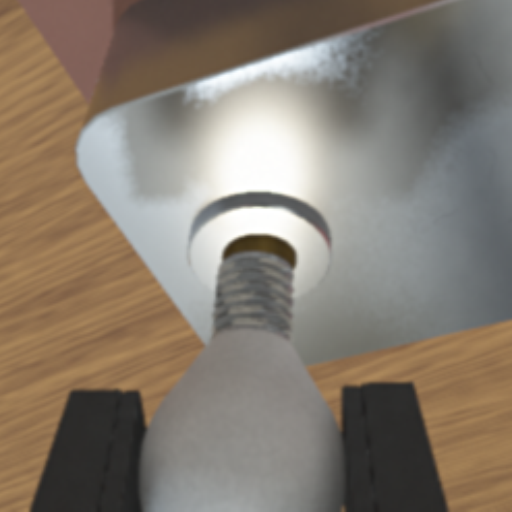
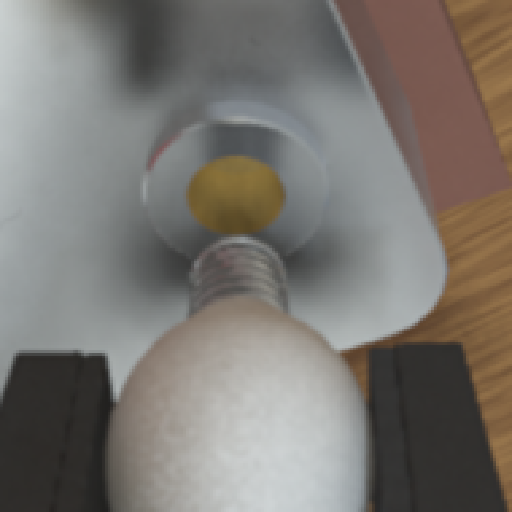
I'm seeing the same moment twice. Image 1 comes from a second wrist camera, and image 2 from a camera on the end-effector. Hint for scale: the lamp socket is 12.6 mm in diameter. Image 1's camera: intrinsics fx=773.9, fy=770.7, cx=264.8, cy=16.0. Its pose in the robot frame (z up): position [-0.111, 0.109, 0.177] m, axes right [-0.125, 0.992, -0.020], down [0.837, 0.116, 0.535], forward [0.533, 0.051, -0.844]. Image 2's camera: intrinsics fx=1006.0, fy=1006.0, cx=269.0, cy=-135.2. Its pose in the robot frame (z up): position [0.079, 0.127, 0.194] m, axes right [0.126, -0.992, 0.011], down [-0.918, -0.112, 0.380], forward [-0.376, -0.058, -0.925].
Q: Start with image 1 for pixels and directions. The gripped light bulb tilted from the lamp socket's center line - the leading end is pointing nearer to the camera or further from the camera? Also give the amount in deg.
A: Nearer, 10°
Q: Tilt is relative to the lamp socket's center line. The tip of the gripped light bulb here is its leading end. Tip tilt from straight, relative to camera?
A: 10° toward the camera.
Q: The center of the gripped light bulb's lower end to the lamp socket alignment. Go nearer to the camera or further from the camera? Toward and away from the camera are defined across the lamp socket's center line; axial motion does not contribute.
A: Further
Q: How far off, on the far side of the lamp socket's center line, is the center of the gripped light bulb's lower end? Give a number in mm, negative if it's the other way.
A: -6.0
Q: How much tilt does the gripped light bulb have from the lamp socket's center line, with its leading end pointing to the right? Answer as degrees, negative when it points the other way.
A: +1
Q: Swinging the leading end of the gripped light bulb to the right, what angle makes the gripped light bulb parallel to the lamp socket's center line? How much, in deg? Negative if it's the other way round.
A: -1
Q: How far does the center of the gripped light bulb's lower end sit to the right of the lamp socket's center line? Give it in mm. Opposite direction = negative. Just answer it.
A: -0.5
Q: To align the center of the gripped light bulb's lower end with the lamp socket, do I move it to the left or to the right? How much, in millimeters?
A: Right, 0.5 mm
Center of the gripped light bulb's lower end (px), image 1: (255, 271)
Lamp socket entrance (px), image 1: (259, 258)
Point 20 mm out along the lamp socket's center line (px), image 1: (255, 370)
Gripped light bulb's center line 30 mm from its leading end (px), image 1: (241, 492)
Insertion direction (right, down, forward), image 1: [0.02, -0.54, 0.84]
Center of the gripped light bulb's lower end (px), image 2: (238, 277)
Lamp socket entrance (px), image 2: (235, 196)
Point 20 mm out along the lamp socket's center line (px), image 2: (232, 321)
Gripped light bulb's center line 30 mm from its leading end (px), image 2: (241, 475)
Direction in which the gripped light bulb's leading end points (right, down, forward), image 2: [-0.04, -0.22, 0.97]
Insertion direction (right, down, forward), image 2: [-0.01, -0.38, 0.92]
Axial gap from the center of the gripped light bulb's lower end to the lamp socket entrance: 7.5 mm
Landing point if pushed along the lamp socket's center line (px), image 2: (239, 233)
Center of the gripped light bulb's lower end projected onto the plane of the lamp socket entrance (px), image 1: (257, 233)
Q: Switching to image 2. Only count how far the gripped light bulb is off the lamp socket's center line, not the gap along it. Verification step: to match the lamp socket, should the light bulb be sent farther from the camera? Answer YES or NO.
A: NO
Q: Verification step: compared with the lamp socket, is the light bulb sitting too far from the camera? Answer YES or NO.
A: YES
